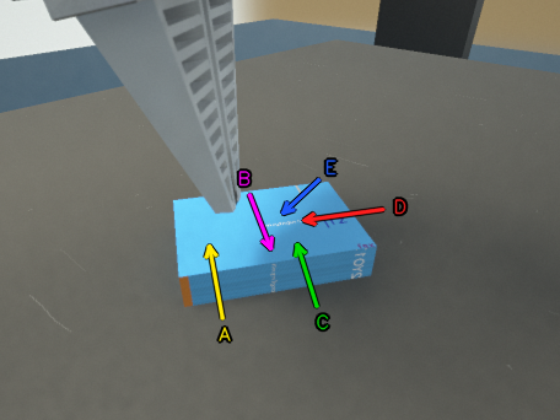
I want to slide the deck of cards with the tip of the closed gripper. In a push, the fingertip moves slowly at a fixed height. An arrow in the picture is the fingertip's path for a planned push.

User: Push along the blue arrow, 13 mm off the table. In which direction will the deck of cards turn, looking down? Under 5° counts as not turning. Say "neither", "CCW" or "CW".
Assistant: CW
